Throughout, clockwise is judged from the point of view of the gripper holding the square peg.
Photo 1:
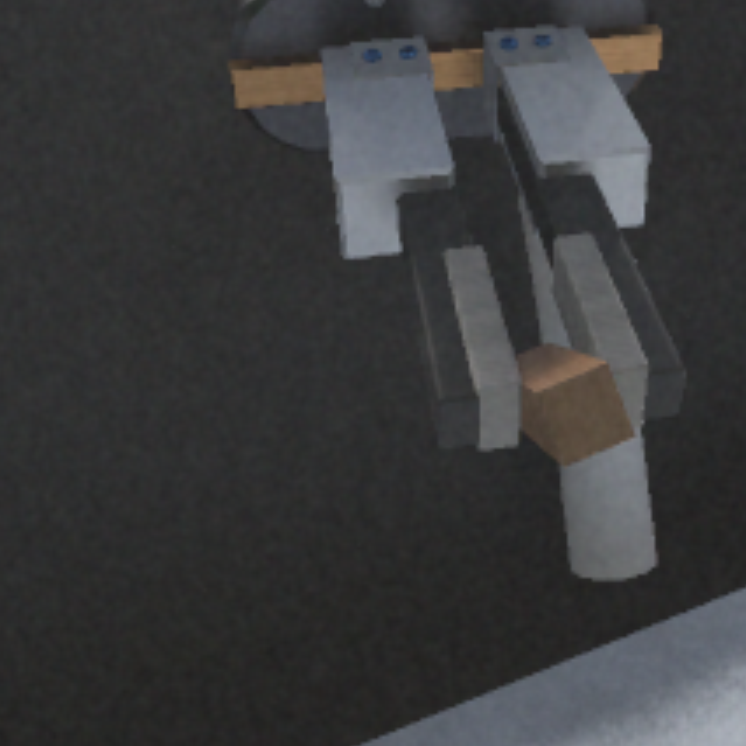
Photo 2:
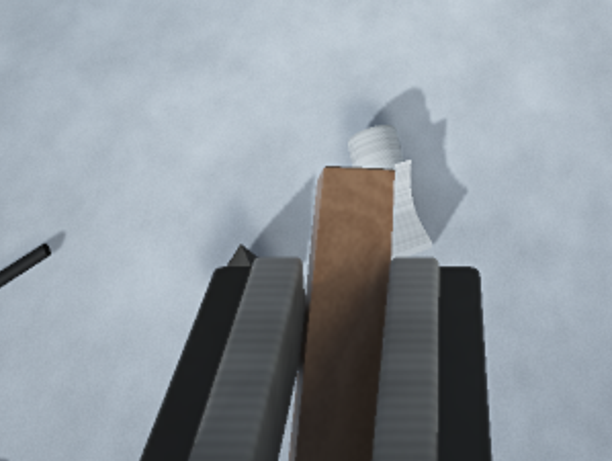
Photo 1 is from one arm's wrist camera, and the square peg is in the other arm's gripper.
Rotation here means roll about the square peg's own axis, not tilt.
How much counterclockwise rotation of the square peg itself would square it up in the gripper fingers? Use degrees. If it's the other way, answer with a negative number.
+14

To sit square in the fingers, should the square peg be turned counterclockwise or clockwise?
counterclockwise
